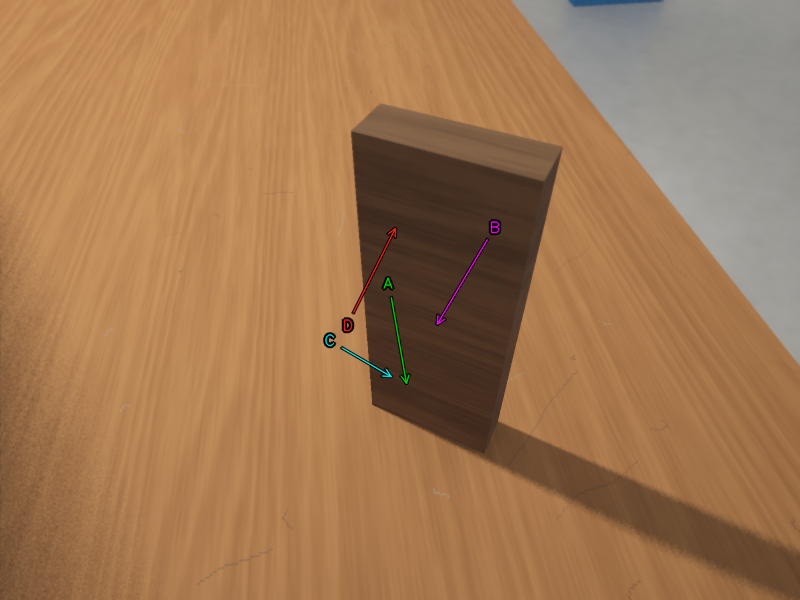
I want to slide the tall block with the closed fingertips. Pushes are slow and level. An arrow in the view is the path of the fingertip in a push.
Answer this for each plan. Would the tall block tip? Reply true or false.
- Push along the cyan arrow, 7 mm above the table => false
